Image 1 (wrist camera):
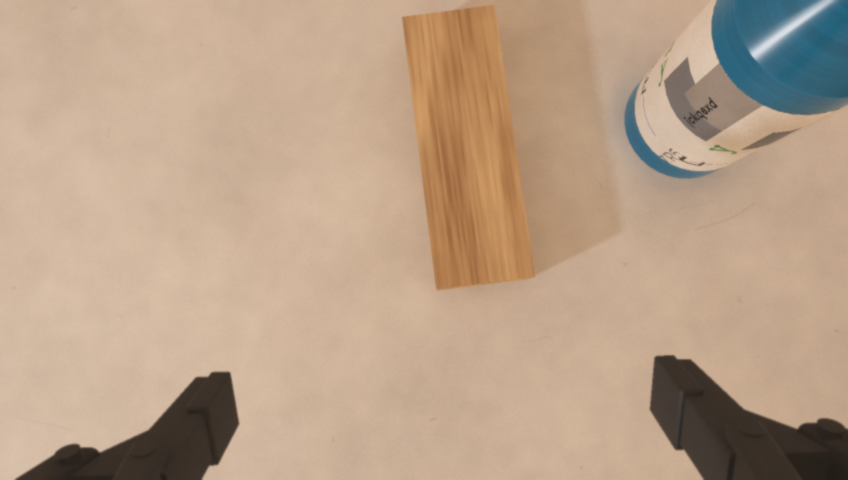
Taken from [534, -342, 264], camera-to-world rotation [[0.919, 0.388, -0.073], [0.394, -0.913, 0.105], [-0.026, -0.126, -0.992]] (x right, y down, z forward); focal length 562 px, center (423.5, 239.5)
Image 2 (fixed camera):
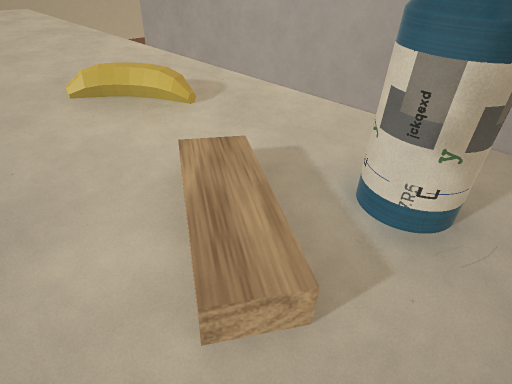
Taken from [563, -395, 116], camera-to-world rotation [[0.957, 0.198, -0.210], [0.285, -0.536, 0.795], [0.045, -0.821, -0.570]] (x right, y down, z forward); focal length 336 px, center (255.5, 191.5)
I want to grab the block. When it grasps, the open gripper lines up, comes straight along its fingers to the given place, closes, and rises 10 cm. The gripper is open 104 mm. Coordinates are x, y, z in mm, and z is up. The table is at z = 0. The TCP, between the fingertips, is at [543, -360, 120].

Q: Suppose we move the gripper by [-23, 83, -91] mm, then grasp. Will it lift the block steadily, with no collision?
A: No.

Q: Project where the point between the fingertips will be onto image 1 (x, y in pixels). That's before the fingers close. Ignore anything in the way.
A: [466, 157]

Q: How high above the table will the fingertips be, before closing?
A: 29 mm
